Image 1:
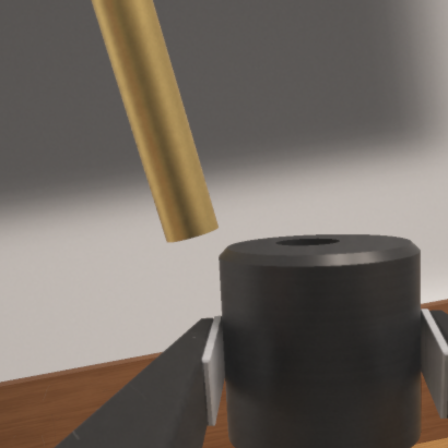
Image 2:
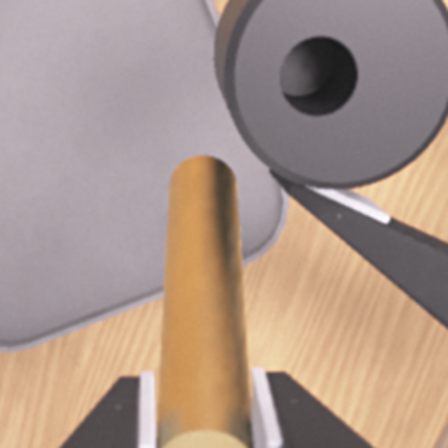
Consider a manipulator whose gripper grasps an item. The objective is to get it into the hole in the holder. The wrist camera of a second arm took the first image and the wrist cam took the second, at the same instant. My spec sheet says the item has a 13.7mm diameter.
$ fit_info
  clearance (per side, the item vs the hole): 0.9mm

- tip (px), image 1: (192,234)
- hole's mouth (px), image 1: (307,241)
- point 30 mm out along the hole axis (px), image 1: (303,112)
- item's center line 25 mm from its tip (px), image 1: (163,137)
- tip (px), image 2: (203,187)
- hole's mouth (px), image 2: (318,76)
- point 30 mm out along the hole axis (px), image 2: (342,96)
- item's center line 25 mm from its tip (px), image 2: (203,244)
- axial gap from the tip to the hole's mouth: 1.7 mm
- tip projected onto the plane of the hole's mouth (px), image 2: (202,185)
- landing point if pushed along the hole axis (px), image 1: (193,241)
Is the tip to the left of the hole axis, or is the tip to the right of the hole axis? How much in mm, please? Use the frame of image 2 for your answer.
22.4 mm left
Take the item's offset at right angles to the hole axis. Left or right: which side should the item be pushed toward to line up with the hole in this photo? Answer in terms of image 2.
right
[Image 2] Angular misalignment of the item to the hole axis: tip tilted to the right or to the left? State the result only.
right
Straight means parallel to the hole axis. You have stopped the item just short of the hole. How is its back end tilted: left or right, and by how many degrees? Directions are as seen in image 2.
Left, 2°
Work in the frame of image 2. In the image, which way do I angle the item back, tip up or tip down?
Tip down
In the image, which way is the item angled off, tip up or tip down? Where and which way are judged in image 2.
Tip up
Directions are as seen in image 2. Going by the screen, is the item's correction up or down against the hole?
The correction is up on the screen.
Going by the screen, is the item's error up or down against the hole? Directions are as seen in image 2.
The error is down on the screen.
